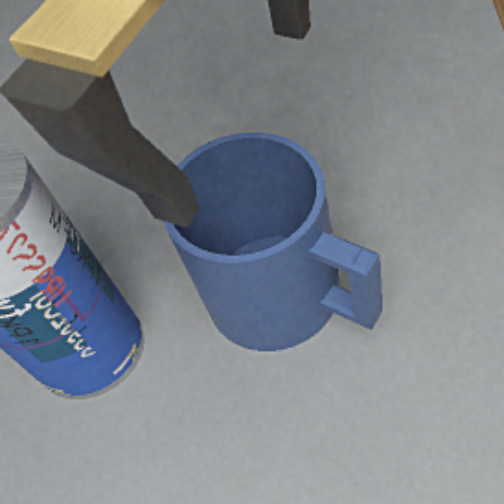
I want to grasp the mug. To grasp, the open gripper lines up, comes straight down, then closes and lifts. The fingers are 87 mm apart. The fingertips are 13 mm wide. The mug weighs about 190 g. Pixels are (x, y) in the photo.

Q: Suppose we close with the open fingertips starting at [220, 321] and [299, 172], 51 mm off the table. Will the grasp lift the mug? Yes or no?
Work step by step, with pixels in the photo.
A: Way in: clear.
The fingers overlap it by 34 mm from their tips.
Width at the pads: 69 mm
Once gripped, the pads press on it head-on.
Weight: about 190 g
Center of mass: [273, 257], 3 mm horizontally from the middle of where it's gripped
The pads can hold that.
Answer: Yes
